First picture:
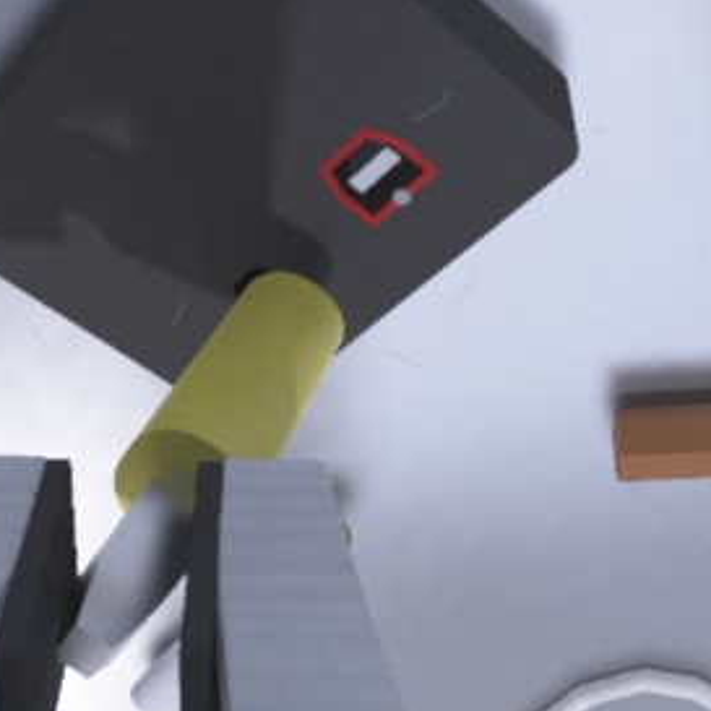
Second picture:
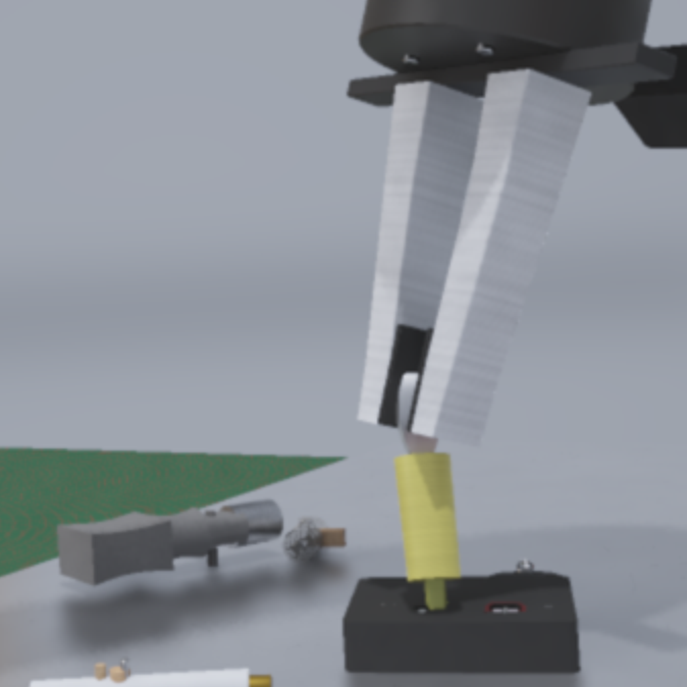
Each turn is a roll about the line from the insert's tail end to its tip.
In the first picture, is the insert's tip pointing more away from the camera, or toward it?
Away

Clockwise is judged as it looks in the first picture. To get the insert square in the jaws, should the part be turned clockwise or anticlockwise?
Anticlockwise

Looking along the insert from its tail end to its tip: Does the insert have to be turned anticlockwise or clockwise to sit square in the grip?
Anticlockwise
